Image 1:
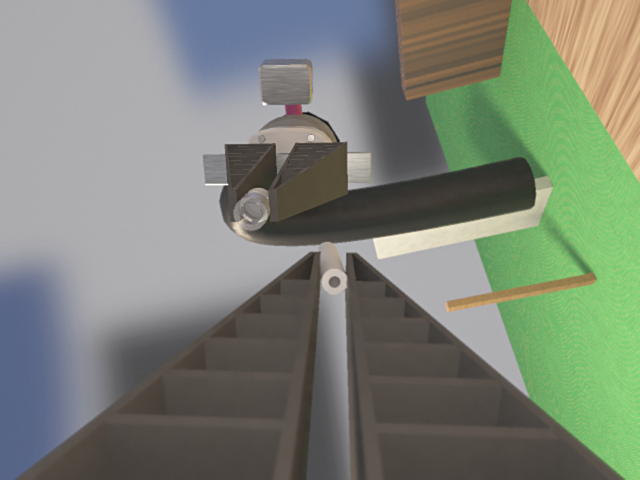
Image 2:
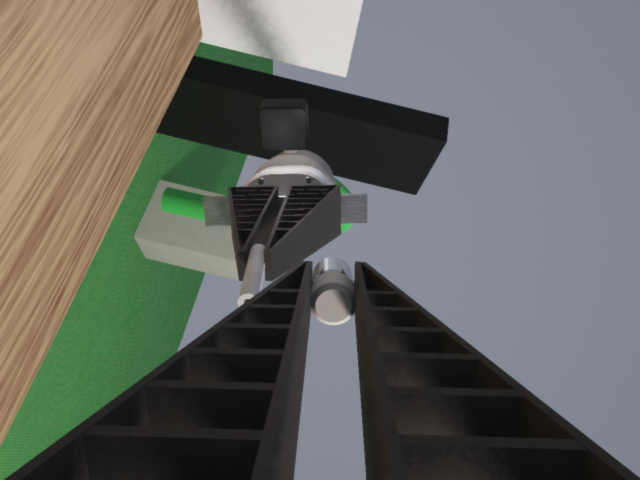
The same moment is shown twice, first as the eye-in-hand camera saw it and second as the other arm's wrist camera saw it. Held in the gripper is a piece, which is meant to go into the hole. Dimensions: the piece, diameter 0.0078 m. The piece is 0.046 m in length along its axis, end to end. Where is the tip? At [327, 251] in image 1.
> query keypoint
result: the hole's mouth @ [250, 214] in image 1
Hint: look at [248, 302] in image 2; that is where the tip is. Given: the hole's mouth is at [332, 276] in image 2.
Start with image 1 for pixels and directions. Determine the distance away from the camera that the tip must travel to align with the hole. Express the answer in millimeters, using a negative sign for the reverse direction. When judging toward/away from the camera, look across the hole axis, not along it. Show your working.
Image 1: tip at [327, 251], hole at [250, 214]
Image 2: tip at [248, 302], hole at [332, 276]
Let g be the gap along the axis, d the offset away from image 1's camera, and s the offset to the right in image 1
s ≈ 33.6 mm
In image 1 it looks -6.5 mm out along the axis: 0.28 g + 0.91 d - 0.32 s = -6.5
In image 2 it looks -8.9 mm out along the axis: 0.36 g - 0.89 d - 0.29 s = -8.9
Solving: g = 7.9 mm, d = 2.2 mm
Final answer: -2.2
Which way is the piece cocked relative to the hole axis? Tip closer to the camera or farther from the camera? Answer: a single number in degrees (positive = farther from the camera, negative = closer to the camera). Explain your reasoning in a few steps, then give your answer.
Tip at [327, 251]
30 mm back along its center line: [331, 269]
If it were straight, that would be at [326, 279]
The difference has a component of 10.9 px closer to the camera
At about 2.89 px/mm, that's 10.9 / 2.89 = 3.8 mm
Its back end leans asin(3.8 / 30) = 7° that way, so its tip points farther from the camera
Final answer: 7
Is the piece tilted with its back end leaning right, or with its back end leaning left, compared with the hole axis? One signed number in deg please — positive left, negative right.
-1
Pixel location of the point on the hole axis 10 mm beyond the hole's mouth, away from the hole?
[245, 219]
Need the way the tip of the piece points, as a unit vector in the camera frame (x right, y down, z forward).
[-0.03, -0.16, 0.99]
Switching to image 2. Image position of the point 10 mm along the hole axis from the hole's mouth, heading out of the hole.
[332, 266]
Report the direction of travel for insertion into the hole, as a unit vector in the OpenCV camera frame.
[-0.01, 0.28, -0.96]
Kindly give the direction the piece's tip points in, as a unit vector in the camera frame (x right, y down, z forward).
[0.04, 0.39, -0.92]
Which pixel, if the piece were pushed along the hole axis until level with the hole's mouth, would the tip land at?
[244, 312]
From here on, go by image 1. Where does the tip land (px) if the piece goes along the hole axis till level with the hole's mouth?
[327, 246]
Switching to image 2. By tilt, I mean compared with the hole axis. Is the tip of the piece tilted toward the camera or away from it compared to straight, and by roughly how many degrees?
Away from the camera, 6°
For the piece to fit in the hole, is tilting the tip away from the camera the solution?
No
